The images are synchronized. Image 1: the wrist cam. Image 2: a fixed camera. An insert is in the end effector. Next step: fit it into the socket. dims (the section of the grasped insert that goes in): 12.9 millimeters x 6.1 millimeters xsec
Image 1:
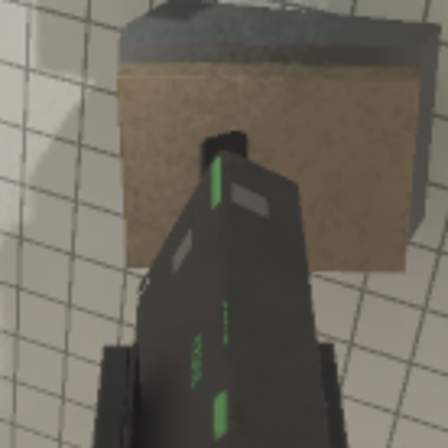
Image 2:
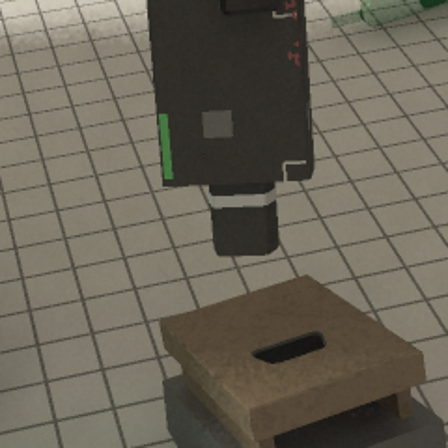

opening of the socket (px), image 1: (224, 172)
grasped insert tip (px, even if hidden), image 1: (215, 189)
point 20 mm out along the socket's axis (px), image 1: (217, 218)
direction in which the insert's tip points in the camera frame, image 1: [-0.02, -0.62, 0.78]
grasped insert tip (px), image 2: (245, 252)
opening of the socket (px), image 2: (291, 348)
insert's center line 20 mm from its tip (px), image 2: (237, 149)
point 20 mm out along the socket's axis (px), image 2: (275, 255)
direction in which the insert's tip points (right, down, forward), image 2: [0.08, 0.97, 0.23]
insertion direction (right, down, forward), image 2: [0.18, 0.93, 0.32]
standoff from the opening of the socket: 22.6 mm
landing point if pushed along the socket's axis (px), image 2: (264, 357)
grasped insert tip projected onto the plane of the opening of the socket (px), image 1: (223, 139)
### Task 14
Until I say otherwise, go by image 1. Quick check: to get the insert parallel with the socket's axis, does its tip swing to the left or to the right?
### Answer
right
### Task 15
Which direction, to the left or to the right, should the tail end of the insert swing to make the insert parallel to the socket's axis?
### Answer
left
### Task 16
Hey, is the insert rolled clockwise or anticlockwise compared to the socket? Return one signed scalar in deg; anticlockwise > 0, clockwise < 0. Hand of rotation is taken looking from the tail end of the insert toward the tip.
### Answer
-29
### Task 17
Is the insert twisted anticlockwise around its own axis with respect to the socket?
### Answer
no
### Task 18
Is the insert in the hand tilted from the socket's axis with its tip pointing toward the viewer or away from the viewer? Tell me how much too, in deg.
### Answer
7° toward
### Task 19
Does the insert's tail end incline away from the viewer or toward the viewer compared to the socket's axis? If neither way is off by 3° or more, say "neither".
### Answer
away
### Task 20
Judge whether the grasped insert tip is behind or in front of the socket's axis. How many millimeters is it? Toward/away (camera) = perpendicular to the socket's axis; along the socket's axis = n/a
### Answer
6.0 mm in front
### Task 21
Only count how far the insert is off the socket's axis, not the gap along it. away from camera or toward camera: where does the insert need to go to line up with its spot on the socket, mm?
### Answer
away from camera, 6.0 mm
